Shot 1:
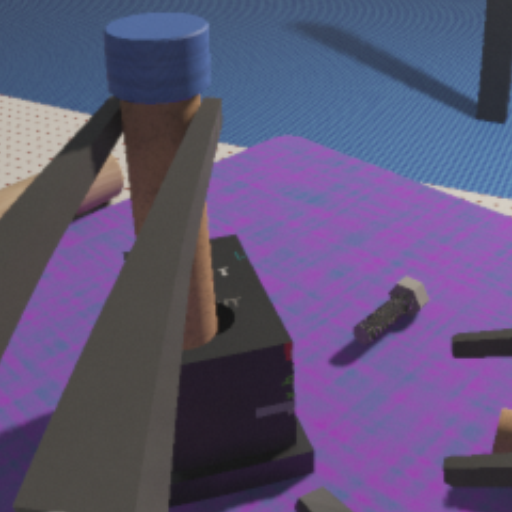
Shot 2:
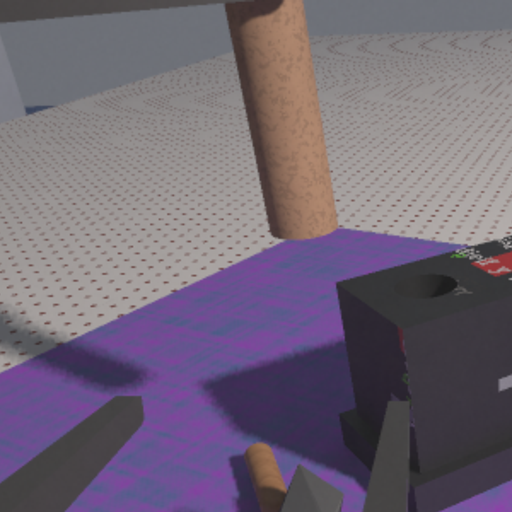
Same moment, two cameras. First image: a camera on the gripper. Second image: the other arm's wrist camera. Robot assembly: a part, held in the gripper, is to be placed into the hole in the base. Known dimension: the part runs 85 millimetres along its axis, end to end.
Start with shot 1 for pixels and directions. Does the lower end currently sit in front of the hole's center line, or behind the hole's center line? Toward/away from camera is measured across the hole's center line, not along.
In front
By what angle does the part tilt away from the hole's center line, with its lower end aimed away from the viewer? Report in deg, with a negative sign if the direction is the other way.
0
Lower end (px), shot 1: (182, 328)
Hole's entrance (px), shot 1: (205, 318)
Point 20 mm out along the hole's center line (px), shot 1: (200, 267)
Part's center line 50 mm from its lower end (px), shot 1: (165, 164)
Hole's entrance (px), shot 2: (425, 285)
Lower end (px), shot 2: (304, 228)
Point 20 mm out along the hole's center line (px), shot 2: (419, 221)
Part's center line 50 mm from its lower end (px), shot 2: (269, 35)
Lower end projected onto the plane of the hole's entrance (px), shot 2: (317, 299)
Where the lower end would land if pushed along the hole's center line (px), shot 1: (190, 385)
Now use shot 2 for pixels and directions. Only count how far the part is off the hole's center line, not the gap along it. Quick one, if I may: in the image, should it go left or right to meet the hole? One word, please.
right
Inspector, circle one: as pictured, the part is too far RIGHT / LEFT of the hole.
Left
